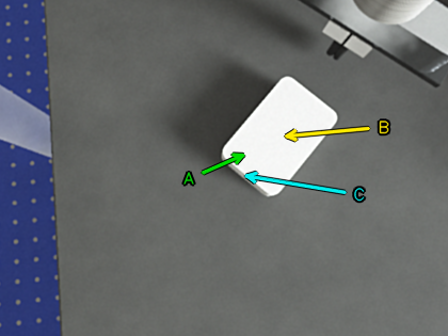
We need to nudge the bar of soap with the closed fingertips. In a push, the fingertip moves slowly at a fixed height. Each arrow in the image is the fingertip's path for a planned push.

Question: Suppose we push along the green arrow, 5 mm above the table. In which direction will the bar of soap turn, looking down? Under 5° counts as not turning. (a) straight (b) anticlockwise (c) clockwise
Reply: a
